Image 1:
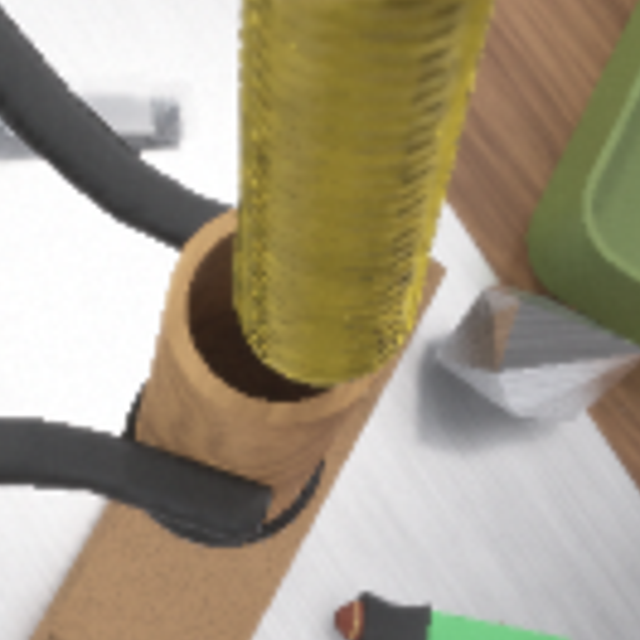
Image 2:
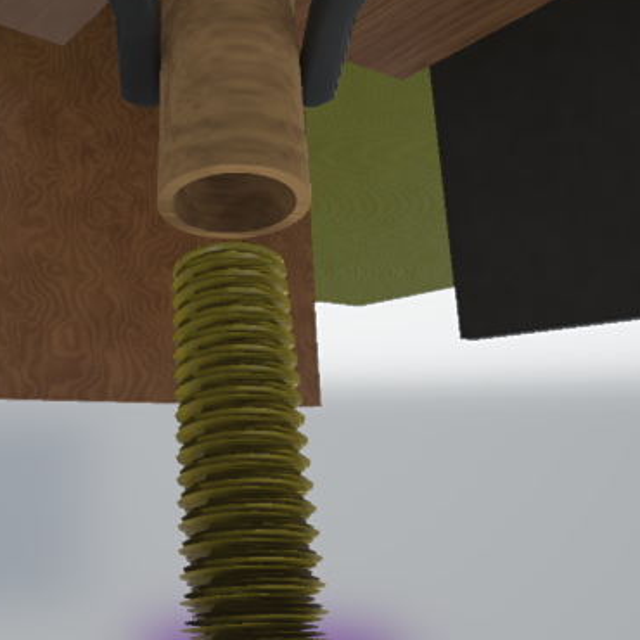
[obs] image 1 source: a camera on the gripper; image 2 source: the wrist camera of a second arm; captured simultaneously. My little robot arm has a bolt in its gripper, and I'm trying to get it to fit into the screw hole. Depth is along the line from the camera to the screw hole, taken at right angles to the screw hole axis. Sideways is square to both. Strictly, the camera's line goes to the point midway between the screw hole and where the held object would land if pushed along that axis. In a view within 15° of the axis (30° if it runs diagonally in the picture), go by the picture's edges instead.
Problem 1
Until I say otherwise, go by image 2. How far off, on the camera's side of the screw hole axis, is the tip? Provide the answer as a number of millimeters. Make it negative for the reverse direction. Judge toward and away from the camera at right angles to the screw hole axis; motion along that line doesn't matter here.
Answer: -3.4

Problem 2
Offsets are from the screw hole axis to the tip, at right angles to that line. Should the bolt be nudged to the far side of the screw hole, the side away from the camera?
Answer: No

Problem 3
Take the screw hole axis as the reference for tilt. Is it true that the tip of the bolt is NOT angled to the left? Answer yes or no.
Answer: no

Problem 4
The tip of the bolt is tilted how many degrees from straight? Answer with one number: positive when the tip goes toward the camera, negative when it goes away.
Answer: -6°

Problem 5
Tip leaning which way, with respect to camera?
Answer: Away from the camera.
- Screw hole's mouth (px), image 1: (280, 310)
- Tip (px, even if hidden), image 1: (325, 305)
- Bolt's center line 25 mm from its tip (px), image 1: (340, 188)
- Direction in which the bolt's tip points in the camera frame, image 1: [-0.02, 0.35, 0.94]
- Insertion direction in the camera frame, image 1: [-0.12, 0.28, 0.95]
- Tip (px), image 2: (228, 268)
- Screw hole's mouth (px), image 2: (233, 205)
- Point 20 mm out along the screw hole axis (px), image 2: (237, 343)
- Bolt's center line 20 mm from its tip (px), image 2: (238, 408)
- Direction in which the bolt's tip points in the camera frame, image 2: [-0.02, -0.83, 0.55]
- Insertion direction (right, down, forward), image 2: [0.01, -0.89, 0.46]
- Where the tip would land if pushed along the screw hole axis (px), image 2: (226, 216)
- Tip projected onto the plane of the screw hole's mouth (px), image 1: (312, 330)
